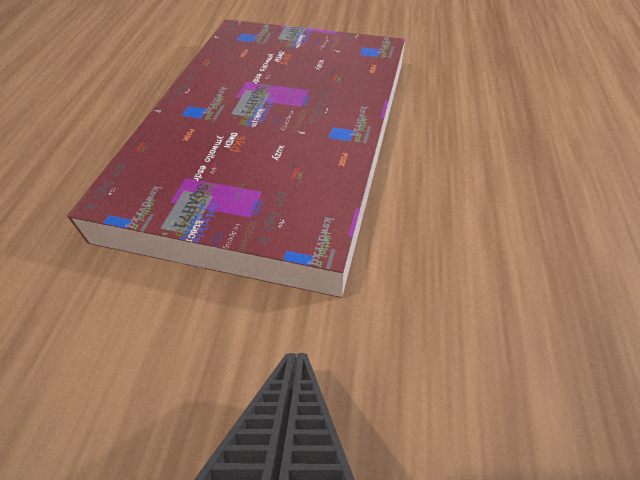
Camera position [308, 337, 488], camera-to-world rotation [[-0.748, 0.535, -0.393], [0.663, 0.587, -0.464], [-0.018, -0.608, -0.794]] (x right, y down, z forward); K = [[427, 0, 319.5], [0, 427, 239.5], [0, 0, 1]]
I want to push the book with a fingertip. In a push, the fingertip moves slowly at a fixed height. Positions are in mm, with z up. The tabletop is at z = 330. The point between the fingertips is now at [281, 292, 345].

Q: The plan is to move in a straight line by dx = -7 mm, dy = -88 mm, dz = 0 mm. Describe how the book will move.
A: It slides, and turns clockwise by about 10° (seen from above).

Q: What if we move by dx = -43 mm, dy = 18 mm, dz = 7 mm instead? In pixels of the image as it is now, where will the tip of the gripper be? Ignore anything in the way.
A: [423, 323]
